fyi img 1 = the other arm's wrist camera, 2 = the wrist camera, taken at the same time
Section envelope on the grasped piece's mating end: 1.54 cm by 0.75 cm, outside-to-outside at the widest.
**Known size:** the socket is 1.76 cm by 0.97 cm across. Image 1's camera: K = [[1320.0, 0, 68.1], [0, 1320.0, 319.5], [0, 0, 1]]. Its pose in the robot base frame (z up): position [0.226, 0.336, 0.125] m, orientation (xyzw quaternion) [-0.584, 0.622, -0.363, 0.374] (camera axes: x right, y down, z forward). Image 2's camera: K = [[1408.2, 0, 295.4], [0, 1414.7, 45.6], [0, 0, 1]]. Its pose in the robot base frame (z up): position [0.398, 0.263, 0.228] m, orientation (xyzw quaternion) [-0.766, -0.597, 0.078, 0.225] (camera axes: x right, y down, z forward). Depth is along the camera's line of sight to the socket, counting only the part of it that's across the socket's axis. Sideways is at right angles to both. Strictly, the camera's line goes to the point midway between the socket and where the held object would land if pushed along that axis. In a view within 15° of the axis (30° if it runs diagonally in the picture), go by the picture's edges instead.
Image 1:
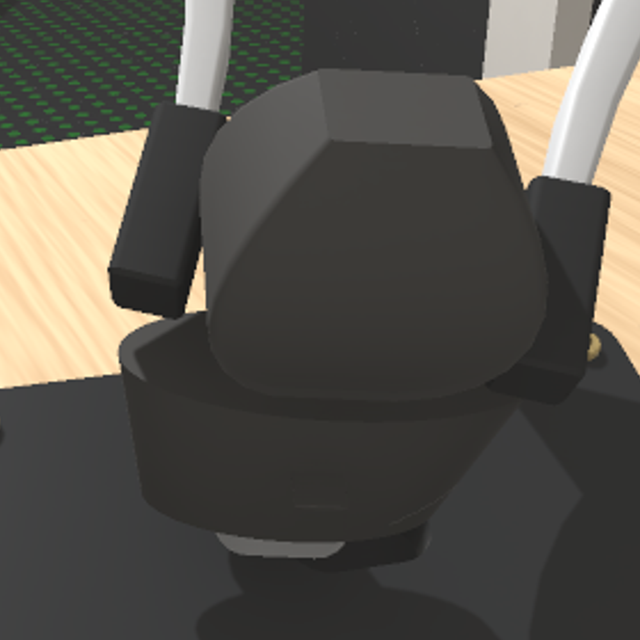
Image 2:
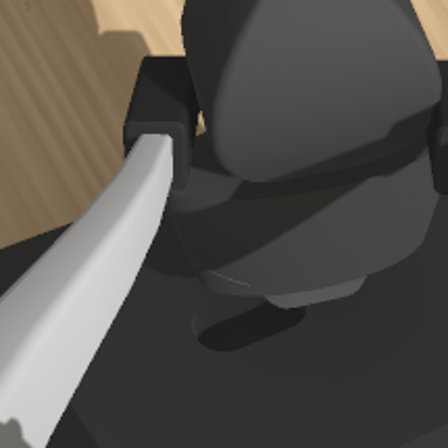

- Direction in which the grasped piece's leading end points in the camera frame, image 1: [-0.05, 0.67, 0.74]

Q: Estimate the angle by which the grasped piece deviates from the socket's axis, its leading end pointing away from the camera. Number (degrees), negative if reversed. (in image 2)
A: 1

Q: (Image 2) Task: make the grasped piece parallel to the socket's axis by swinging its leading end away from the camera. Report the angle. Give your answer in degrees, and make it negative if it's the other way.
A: -1
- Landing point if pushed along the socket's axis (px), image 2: (313, 290)
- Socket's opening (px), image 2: (251, 312)
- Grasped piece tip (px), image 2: (313, 281)

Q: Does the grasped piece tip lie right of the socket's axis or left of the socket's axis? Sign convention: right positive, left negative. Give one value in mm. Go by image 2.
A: 9.1
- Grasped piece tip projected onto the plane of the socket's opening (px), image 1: (276, 539)
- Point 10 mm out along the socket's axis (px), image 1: (374, 482)

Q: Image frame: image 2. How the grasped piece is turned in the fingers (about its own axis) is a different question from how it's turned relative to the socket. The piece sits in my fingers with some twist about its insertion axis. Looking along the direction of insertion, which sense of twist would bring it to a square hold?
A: Clockwise

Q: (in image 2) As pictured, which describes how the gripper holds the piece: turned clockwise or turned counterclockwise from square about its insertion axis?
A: It's held turned counterclockwise from square.
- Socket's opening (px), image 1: (357, 531)
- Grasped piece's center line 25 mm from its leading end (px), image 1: (319, 392)

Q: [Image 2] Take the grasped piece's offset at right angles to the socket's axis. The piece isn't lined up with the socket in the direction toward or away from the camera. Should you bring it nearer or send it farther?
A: Nearer

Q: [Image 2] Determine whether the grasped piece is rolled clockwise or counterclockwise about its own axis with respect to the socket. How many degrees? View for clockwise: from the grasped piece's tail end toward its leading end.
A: 12 degrees clockwise
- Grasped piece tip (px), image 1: (278, 530)
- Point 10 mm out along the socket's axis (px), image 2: (248, 270)
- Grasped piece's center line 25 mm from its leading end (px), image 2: (310, 170)

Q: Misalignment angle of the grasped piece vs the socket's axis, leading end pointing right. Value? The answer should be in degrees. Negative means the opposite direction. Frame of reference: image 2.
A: 1
